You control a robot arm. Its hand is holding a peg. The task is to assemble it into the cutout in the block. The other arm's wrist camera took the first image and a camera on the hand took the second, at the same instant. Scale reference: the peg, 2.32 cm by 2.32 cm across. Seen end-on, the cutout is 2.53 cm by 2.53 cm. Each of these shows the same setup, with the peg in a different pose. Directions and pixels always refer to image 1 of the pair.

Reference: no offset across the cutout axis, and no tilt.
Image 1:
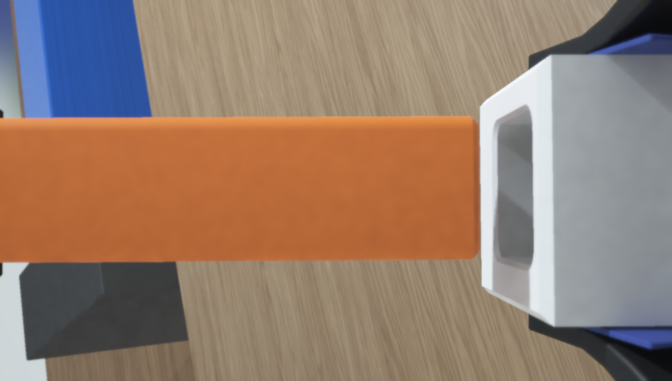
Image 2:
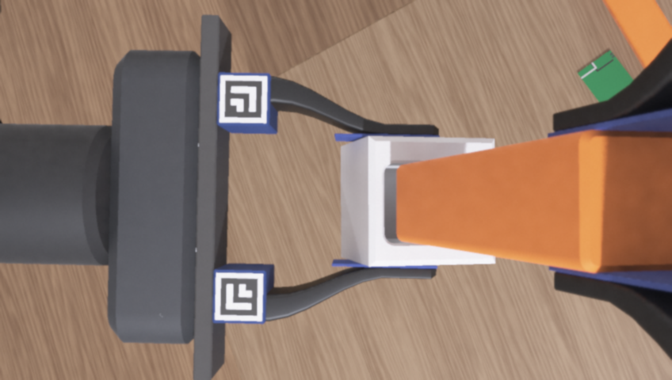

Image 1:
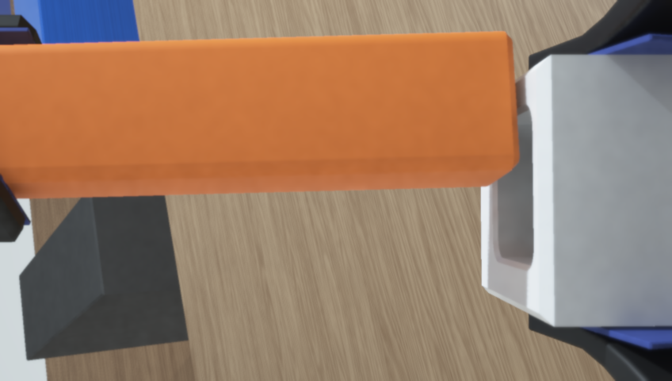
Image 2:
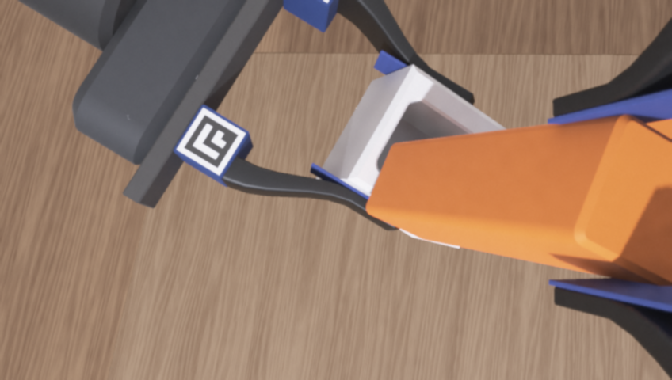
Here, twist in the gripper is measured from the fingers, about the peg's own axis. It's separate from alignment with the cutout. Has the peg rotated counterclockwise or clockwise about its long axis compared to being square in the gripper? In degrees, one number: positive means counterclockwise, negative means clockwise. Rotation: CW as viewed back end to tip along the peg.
-24
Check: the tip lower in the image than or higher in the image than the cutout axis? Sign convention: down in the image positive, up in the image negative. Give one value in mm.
-13.2
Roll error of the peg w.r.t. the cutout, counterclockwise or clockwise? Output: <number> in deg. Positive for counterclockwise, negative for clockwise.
6
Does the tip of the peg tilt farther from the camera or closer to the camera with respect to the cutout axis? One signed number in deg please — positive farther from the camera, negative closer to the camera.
-1

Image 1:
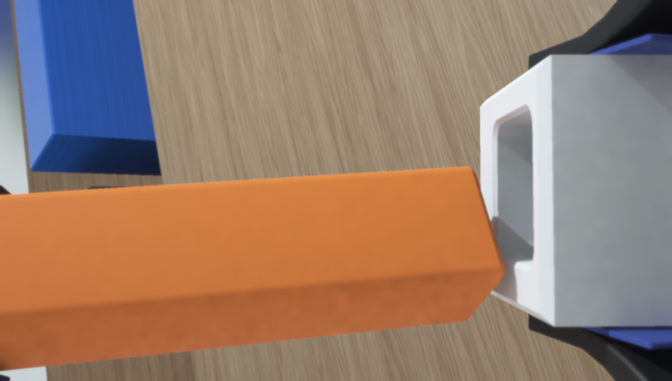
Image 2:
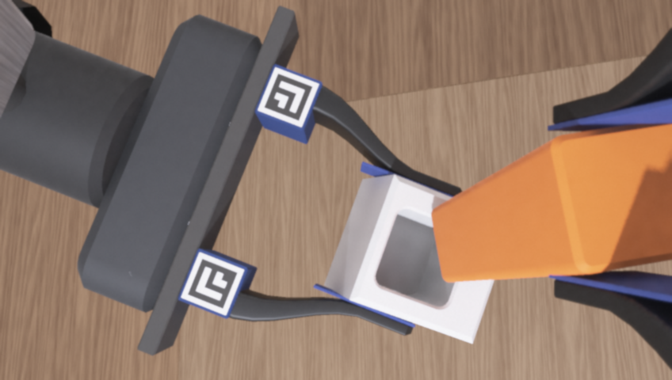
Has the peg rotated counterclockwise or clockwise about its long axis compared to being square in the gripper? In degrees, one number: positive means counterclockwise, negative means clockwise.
9
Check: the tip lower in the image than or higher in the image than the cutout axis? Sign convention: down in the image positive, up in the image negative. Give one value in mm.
10.2
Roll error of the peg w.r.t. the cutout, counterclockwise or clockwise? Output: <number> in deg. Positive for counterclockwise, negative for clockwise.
29
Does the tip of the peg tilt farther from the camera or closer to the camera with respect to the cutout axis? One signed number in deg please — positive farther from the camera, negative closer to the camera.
11

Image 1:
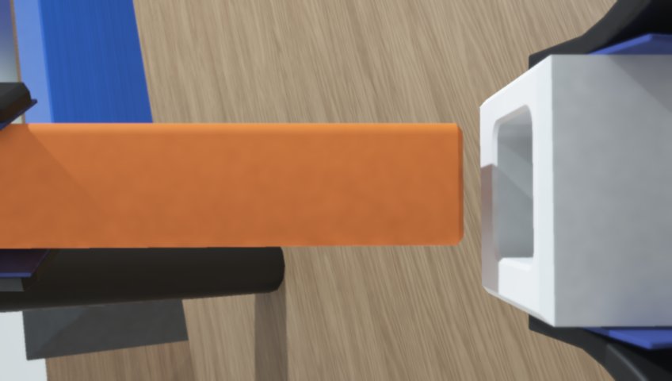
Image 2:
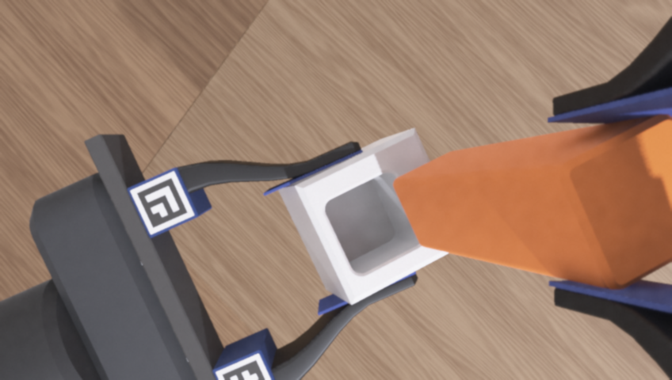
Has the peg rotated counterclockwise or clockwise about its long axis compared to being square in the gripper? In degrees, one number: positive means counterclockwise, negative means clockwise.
26
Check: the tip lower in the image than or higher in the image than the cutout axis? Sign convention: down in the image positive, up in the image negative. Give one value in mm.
-0.7
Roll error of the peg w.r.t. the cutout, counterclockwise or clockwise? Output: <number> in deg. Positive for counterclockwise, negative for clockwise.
0
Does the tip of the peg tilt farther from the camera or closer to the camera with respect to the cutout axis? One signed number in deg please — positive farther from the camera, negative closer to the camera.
2

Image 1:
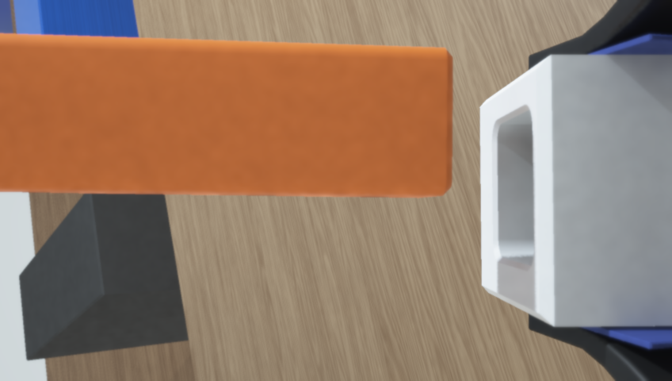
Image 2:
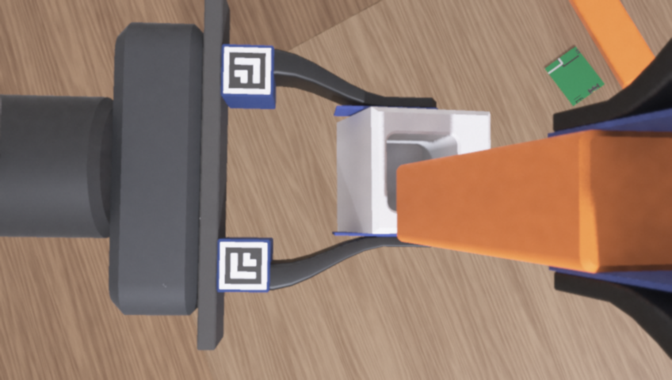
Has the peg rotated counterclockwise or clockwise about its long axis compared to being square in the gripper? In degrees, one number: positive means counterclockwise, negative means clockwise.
0
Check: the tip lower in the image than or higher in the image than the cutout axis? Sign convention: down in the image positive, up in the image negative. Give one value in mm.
-10.5
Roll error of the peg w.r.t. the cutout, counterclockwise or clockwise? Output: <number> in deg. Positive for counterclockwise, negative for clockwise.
0
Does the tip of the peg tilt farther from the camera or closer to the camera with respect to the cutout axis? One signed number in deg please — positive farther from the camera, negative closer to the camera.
4

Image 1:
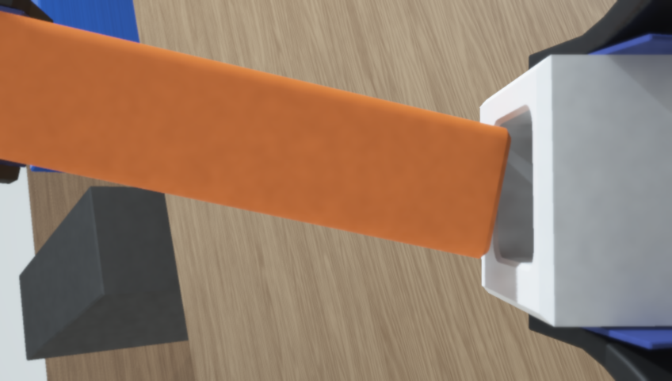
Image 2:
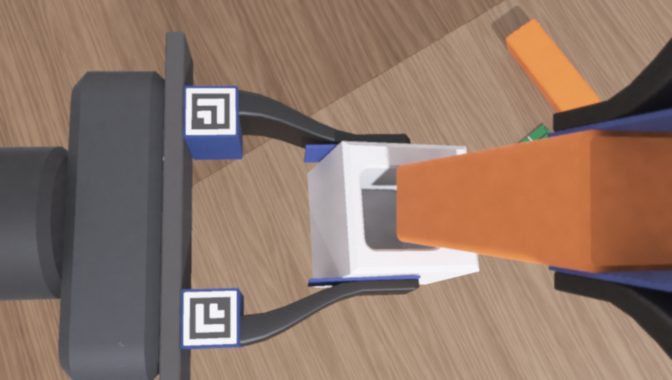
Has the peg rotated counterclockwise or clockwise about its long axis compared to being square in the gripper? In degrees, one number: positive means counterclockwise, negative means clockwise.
0
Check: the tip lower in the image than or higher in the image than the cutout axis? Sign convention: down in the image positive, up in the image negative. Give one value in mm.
1.0
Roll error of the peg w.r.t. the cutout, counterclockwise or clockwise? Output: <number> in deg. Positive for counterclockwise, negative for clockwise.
0
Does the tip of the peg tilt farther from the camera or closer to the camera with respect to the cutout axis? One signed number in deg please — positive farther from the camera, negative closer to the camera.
6
